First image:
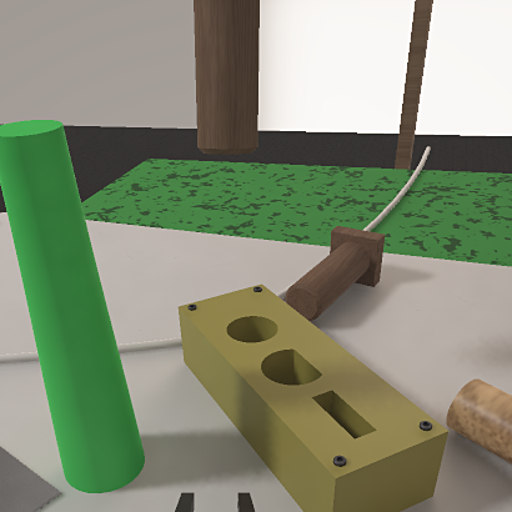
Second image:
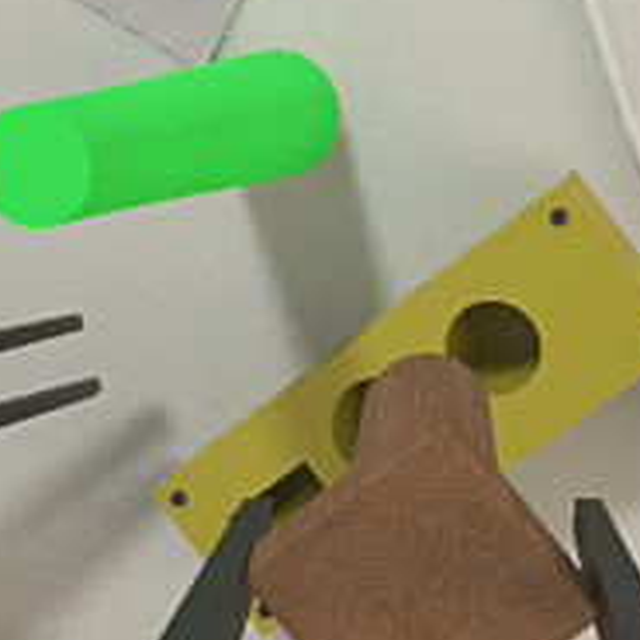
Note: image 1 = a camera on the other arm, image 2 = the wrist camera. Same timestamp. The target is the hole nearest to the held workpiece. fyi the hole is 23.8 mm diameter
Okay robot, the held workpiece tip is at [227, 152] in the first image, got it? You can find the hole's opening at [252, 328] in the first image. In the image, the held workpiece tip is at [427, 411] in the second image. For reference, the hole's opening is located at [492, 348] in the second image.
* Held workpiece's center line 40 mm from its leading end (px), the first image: [226, 31]
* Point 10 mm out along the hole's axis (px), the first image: [251, 309]
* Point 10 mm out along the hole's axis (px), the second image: [486, 358]
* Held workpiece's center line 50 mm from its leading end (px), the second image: [423, 515]
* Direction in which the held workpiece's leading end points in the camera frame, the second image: [0.00, -0.17, 0.99]
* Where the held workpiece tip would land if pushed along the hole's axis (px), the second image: [490, 316]
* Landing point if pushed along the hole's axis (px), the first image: [235, 328]
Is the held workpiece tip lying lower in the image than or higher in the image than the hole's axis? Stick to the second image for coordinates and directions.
Higher
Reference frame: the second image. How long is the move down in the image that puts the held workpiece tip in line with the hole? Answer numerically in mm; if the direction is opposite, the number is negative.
7.9
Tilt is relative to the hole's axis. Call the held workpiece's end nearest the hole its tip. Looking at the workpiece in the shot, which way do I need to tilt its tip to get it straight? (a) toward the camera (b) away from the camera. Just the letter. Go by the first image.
b
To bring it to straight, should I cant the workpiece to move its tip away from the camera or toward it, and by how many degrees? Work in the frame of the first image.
Tip away from the camera, 10°
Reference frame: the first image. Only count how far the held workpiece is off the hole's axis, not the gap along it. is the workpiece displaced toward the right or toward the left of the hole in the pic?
toward the left
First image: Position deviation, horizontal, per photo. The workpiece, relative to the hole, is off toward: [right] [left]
Left
